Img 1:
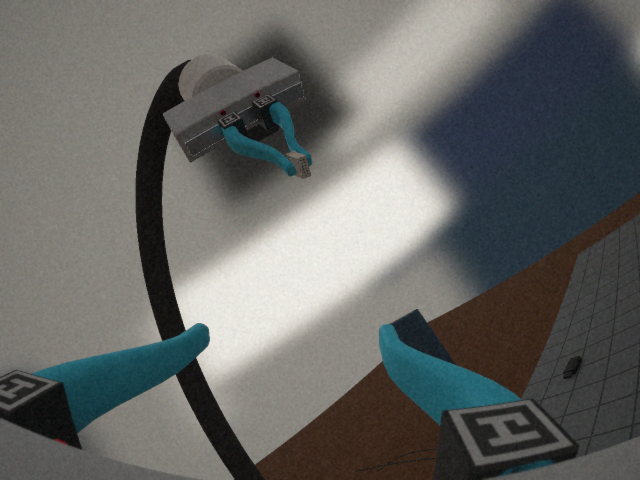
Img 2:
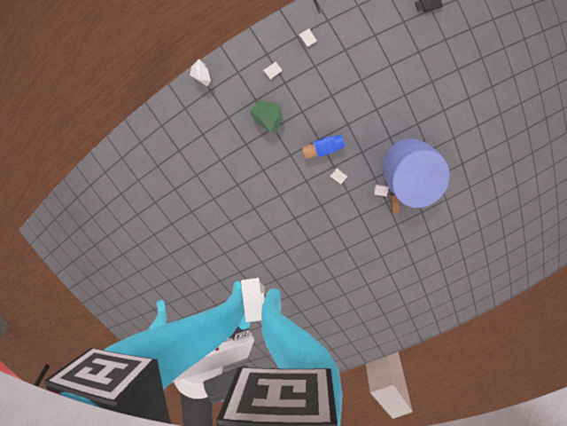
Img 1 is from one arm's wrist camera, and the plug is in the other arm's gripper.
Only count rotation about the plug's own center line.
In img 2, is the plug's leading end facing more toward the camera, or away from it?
Away
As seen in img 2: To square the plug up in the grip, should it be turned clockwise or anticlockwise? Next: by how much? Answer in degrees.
Clockwise, 8°
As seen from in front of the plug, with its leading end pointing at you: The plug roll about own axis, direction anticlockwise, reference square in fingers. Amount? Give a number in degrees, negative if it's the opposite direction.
-8
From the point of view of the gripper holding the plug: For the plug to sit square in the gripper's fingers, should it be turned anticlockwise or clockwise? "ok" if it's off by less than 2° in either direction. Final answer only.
Clockwise
